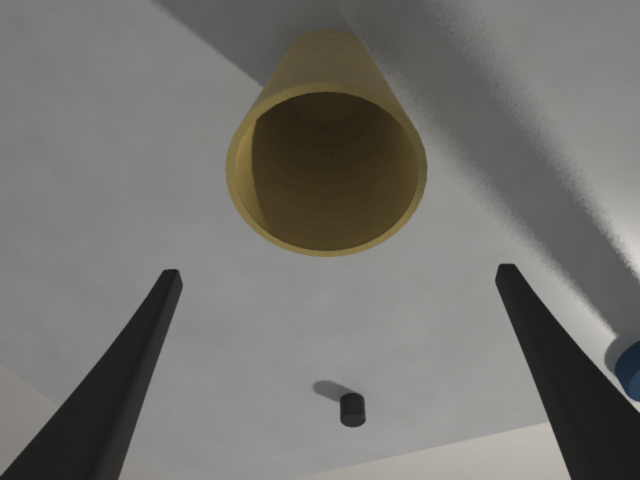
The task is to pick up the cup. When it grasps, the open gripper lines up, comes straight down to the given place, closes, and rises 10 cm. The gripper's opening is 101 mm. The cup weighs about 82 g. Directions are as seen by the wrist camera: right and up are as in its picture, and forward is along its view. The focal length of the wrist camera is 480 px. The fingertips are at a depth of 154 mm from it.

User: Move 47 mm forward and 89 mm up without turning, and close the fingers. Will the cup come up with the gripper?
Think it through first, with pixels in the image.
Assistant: Open fingertips: [213, 57] and [454, 50]
Their height above the table: 73 mm
Way in: clear.
The fingers overlap it by 40 mm from their tips.
They meet a corner or a slope.
That's too steep for friction to hold.
Answer: No.

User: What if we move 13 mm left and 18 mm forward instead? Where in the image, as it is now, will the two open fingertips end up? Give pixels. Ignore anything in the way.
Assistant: [159, 274] and [441, 269]

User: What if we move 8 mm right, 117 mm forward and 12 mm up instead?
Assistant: [254, 240] and [433, 237]

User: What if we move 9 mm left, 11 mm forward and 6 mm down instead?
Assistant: [163, 292] and [457, 288]

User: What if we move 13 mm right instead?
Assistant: [222, 277] and [538, 272]

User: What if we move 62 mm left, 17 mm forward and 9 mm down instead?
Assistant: [23, 300] and [303, 296]

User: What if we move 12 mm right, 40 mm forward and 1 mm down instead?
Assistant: [239, 272] and [489, 268]

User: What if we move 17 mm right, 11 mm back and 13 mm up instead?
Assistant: [226, 238] and [566, 232]

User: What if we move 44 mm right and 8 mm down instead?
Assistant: [316, 301] and [635, 297]
